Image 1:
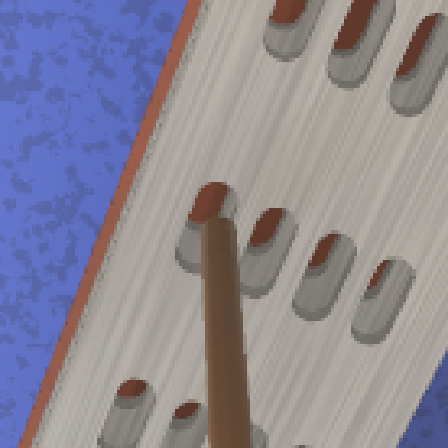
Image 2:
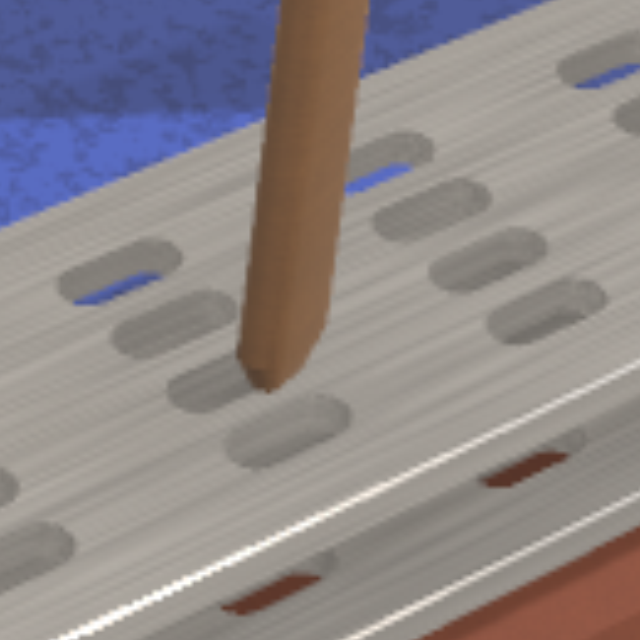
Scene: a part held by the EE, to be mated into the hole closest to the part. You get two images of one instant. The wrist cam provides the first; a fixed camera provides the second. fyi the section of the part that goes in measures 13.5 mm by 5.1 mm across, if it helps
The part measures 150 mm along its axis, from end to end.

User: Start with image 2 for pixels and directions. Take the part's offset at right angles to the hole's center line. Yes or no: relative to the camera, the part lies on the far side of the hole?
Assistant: Yes

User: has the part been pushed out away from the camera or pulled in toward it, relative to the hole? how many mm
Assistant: pushed out away from the camera, 1.3 mm

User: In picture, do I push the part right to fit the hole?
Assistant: Yes

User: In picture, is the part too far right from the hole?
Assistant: No

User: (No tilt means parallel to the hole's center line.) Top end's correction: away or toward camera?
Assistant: toward

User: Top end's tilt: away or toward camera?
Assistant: away

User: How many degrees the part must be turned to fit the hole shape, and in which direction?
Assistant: 25° clockwise

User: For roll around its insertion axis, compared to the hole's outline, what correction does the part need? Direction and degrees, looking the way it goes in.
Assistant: Clockwise 25°
